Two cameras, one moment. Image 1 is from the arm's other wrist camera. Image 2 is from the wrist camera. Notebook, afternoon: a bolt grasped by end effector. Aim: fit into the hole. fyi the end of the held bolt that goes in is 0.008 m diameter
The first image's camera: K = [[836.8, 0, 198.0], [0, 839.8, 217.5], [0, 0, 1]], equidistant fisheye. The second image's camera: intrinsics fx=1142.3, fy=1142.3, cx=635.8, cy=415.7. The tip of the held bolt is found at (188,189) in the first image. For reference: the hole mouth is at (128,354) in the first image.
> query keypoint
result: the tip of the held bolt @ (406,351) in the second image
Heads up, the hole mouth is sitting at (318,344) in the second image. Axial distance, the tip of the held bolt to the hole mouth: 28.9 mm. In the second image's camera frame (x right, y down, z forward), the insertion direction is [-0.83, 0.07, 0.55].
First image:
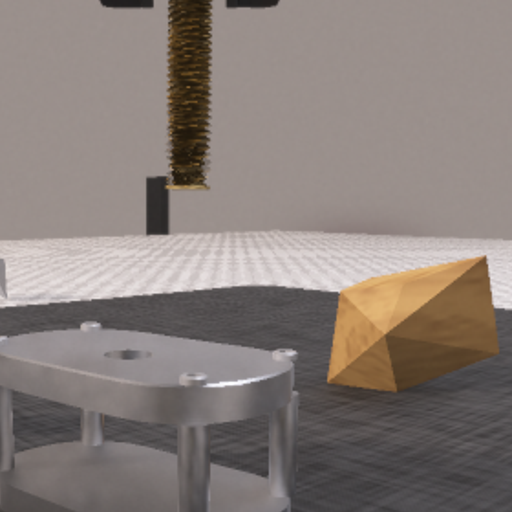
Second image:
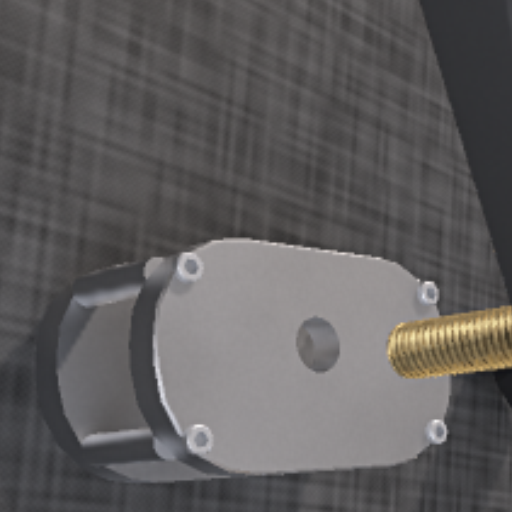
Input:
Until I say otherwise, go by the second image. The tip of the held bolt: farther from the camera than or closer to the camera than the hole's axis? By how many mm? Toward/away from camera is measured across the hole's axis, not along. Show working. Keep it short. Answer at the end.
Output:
The second image: tip at (406,351), hole at (318,344)
The first image: tip at (188,189), hole at (128,354)
Let g be the gap along the axis, d the offset away from the second image's camera, and s the offset downward in the second image
s ≈ 2.9 mm
In the second image it looks 11.3 mm out along the axis: 0.66 g + 0.75 d - 0.01 s = 11.3
In the first image it looks 27.7 mm out along the axis: 0.98 g + 0.11 d + 0.15 s = 27.7
Solving: g = 29.0 mm, d = -10.4 mm
Answer: Closer, 10.4 mm
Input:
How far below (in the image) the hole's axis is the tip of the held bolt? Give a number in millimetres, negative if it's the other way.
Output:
2.9
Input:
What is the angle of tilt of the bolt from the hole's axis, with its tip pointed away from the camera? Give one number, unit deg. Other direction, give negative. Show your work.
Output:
Tip at (406,351)
10 mm back along its center line: (460,343)
If it were straight, that would be at (460,343)
The difference has a component of 0.4 px closer to the camera
At about 5.06 px/mm, that's 0.4 / 5.06 = 0.1 mm
Its rear end leans asin(0.1 / 10) = 1° that way, so its tip points farther from the camera
Answer: 1
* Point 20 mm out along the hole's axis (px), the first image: (127,240)
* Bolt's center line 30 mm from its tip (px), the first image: (190,15)
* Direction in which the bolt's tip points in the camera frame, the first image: [-0.01, 1.00, 0.03]
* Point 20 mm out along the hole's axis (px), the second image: (409,330)
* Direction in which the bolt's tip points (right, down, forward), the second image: [-0.83, 0.07, 0.56]
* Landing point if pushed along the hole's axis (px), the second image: (268,371)
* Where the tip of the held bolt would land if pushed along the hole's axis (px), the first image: (187,358)
